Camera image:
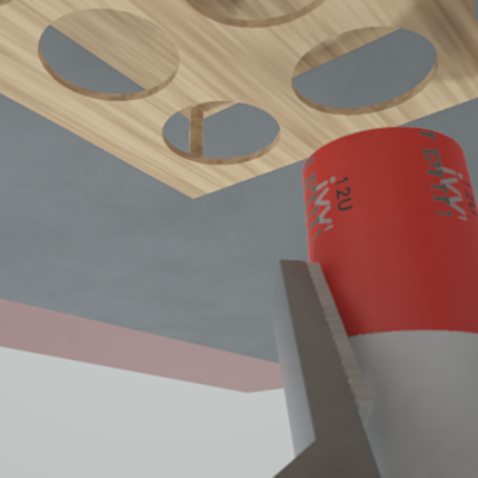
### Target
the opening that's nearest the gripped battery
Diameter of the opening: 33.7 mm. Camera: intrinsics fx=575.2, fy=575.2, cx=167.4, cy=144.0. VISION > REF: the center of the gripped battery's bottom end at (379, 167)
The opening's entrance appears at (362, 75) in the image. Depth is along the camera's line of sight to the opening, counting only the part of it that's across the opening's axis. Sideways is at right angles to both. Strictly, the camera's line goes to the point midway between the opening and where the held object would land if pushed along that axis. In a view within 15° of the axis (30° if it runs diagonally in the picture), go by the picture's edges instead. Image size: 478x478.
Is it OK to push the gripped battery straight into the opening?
Yes. It's lined up and straight, so push it straight in.
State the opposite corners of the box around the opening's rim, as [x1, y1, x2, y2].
[291, 26, 438, 115]
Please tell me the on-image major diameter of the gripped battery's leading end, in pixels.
162 px
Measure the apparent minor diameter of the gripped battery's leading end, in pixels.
74 px
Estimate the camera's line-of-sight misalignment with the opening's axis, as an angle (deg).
53°
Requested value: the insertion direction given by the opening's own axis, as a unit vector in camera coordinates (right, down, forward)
[0.04, -0.85, 0.53]
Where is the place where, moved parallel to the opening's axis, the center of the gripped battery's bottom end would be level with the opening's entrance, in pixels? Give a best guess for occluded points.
(363, 75)
